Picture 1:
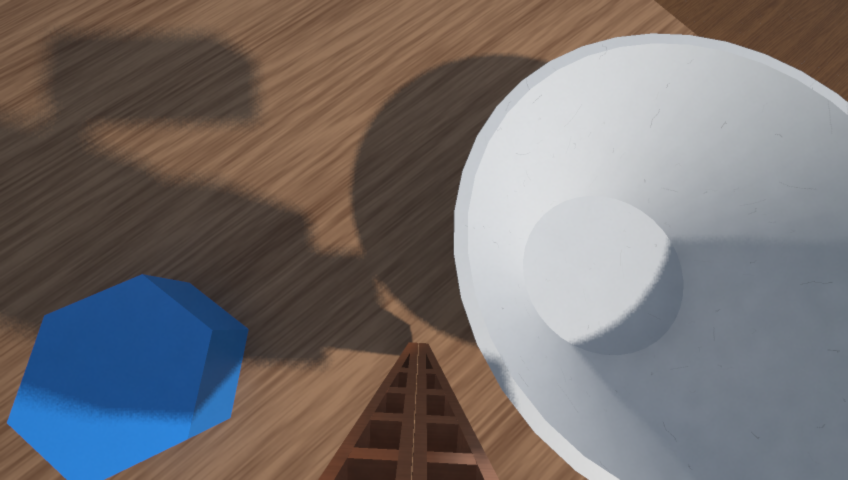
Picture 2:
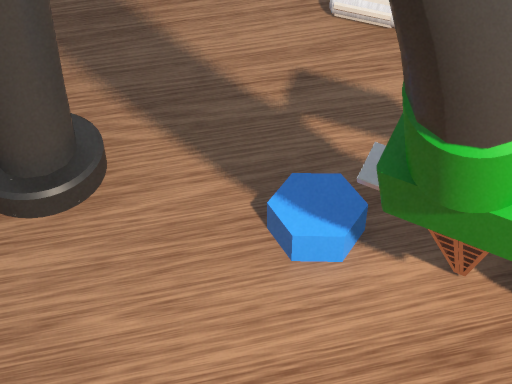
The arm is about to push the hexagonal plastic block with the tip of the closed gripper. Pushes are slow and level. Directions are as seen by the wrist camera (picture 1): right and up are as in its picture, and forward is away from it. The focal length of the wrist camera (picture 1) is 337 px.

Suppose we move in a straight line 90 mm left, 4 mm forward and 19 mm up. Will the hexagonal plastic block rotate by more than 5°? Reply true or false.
true

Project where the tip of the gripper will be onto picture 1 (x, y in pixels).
[175, 300]

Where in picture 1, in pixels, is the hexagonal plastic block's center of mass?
[143, 369]

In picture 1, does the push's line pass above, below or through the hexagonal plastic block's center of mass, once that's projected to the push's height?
Above it

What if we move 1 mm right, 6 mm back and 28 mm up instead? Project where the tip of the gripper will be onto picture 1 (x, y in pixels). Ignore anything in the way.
[421, 278]
